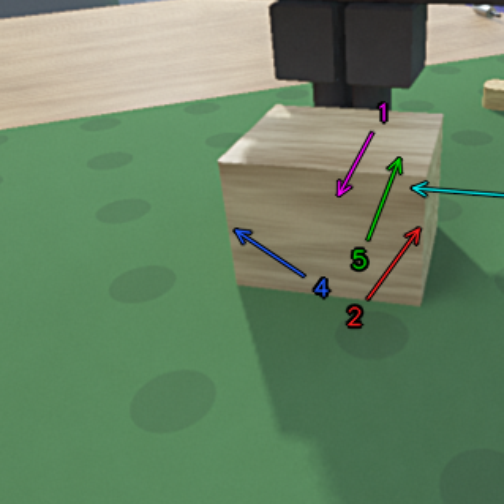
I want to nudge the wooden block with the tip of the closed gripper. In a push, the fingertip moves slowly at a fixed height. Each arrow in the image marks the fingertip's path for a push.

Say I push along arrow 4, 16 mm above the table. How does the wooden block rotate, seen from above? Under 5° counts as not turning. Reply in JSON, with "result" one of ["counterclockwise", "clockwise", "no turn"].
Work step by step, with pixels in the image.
The push goes from [303, 275] to [236, 230].
In the image, it goes mostly left.
The center of mass is at [342, 197]. Projected to the push's height, it's at [342, 213].
The push's line passes below the center of mass.
Pushing left, below the center of mass, turns it clockwise.
Answer: {"result": "clockwise"}
